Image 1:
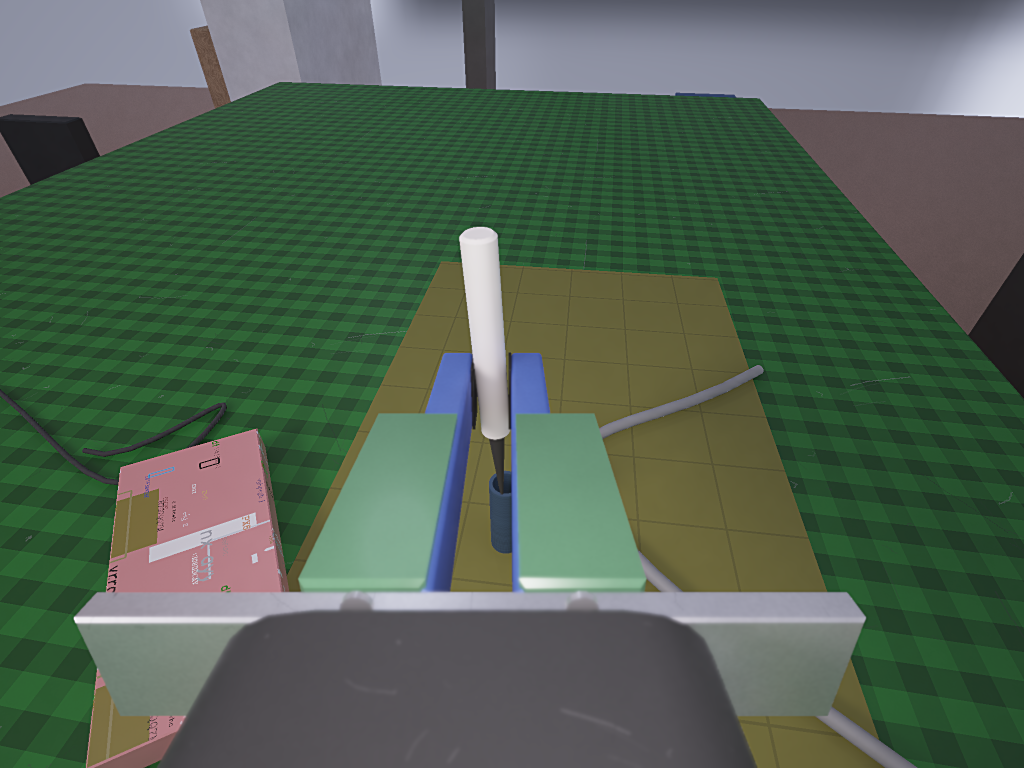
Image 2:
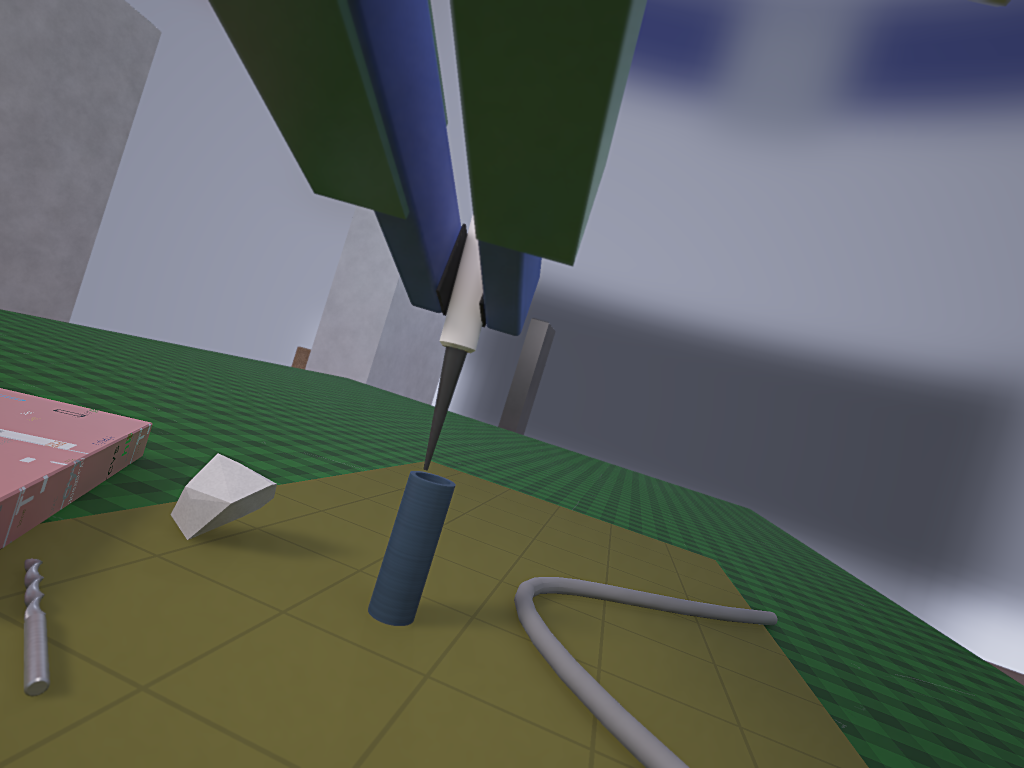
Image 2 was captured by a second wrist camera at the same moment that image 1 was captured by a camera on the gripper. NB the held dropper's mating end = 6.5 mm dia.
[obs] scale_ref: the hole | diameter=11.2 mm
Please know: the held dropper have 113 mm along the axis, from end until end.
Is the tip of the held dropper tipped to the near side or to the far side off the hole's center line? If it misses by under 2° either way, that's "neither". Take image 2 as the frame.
neither

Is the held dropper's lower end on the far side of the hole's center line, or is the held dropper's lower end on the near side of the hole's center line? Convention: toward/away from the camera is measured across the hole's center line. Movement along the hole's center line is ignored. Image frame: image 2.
near side

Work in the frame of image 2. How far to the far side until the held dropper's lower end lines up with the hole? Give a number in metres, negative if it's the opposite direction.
0.008

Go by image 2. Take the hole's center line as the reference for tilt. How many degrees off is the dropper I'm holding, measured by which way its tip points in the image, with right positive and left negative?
3°

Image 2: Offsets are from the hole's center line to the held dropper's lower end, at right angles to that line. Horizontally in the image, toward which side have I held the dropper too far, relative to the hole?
The left.

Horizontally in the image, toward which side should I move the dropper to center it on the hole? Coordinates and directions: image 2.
The right.

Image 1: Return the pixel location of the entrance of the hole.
(505, 483)

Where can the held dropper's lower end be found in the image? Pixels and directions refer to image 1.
(501, 493)

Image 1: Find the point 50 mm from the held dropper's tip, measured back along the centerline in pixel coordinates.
(493, 402)

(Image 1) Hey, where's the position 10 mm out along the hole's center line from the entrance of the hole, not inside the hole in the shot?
(505, 467)

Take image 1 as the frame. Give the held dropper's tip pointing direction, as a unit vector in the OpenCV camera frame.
[0.05, 0.77, 0.63]

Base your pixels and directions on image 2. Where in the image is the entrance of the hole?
(433, 478)

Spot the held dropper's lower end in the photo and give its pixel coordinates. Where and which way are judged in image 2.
(425, 469)

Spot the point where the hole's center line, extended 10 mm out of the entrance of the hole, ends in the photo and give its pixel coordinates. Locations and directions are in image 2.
(442, 446)

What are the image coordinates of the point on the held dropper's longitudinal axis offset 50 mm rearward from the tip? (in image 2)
(468, 303)

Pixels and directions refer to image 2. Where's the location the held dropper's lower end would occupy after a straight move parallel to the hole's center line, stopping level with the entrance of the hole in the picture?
(422, 480)

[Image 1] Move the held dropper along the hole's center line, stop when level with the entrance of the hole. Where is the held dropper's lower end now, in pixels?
(501, 498)
